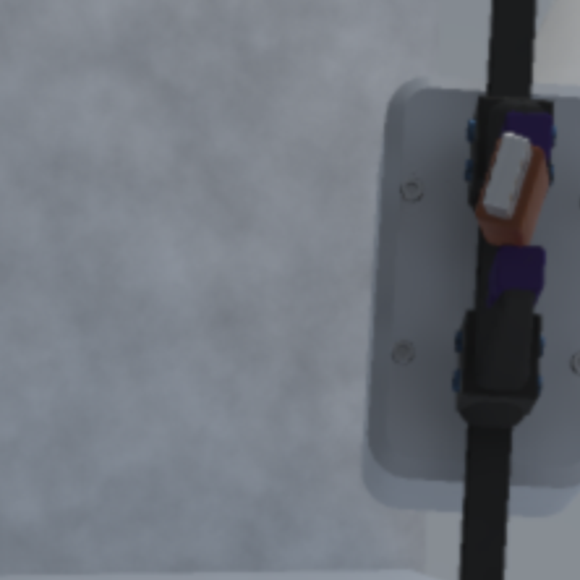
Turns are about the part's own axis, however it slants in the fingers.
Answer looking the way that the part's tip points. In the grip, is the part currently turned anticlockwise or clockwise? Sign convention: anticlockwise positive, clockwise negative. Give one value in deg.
+15
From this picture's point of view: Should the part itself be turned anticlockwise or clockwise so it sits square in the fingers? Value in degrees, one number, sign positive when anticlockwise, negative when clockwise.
+15
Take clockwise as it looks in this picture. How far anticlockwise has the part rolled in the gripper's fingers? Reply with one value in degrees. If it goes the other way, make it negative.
-15
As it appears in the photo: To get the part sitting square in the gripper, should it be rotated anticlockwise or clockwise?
Anticlockwise
